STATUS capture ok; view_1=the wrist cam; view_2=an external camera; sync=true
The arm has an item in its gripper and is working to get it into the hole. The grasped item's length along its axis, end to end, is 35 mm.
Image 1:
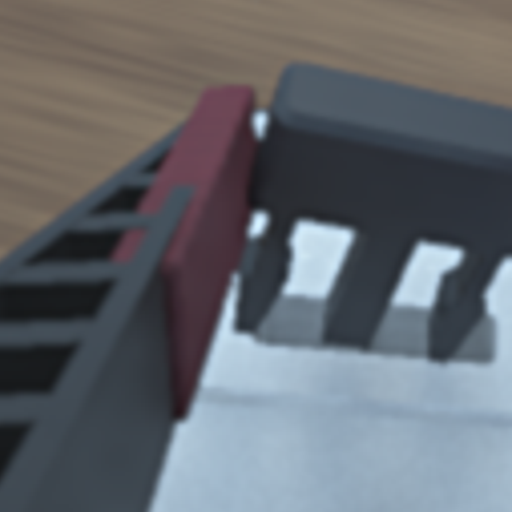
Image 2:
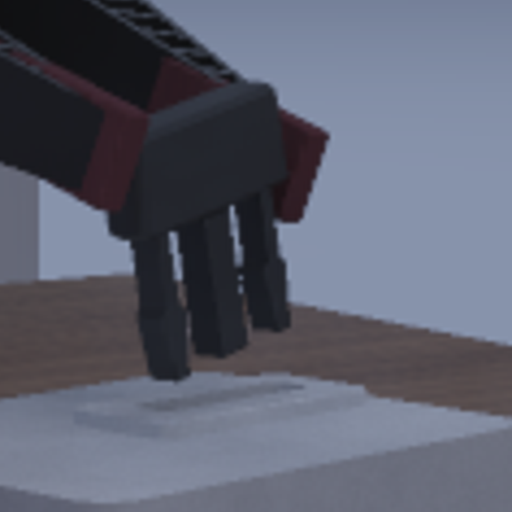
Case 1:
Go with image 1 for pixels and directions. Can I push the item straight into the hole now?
No. Swing the item's upper end 11 deg to the left, pivoting on its lower end. Turn it 4 deg clockwise, as seen from its upper end. Shift the item 3.8 mm to the right and 3.7 mm away from the viewer. Then push it straight in.
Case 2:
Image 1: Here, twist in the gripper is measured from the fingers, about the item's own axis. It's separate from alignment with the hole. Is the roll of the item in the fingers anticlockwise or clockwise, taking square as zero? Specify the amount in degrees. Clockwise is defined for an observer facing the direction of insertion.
0 deg
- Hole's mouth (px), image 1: [377, 328]
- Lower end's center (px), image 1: [345, 326]
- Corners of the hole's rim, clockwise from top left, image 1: [261, 291], [498, 313], [497, 365], [248, 344]
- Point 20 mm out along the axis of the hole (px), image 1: [393, 216]
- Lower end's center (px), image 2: [221, 352]
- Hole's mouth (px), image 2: [222, 396]
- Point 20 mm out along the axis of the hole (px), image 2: [222, 250]
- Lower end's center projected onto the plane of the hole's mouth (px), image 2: [221, 390]
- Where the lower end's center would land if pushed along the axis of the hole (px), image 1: [342, 354]
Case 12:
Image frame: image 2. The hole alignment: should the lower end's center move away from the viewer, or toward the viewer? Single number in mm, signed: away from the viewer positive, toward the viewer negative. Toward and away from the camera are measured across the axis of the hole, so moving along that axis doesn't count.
-5.3
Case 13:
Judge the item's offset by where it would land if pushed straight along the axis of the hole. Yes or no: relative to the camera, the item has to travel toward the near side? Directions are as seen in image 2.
Yes
